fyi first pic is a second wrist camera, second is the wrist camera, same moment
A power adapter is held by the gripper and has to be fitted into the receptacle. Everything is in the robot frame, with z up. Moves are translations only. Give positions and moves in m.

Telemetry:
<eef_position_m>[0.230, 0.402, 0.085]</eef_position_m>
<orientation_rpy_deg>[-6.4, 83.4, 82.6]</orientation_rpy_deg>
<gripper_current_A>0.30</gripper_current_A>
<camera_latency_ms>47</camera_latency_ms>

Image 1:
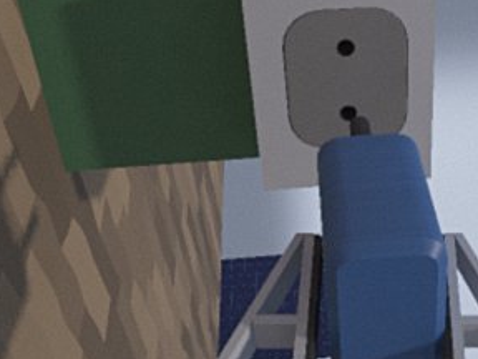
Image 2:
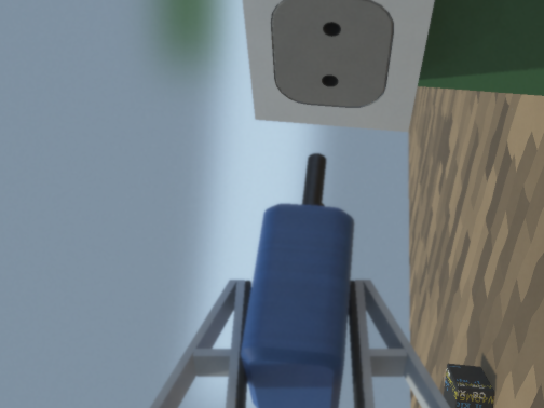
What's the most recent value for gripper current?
0.30 A
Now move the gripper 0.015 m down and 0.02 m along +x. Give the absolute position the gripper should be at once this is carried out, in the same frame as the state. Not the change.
[0.250, 0.402, 0.070]
